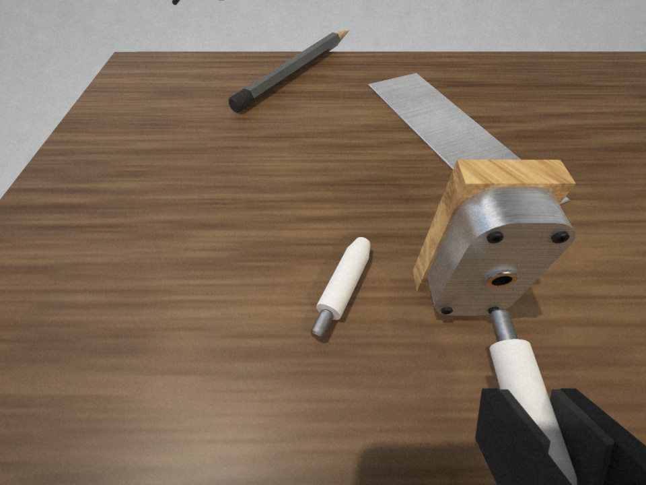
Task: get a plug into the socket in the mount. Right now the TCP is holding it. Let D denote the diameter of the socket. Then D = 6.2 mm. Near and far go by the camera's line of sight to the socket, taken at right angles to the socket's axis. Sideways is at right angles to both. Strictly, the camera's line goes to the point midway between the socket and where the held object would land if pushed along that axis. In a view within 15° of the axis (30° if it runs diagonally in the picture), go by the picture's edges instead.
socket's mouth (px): x=501, y=280
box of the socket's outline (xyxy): [491, 275, 512, 285]
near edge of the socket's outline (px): x=500, y=276
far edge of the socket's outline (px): x=503, y=285
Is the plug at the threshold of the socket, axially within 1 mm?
no
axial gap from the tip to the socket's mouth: 10.4 mm
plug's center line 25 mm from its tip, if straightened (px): x=528, y=400
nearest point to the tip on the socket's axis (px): x=512, y=310
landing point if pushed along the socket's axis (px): x=488, y=282
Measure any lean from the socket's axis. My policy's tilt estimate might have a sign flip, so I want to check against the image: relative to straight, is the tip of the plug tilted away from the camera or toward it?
The tip is tilted away from the camera.
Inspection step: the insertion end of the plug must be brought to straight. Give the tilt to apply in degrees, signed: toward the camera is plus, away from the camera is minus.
3.0°
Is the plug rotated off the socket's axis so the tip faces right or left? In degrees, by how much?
right, 1.5 degrees
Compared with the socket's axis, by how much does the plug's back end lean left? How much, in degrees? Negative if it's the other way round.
1.5
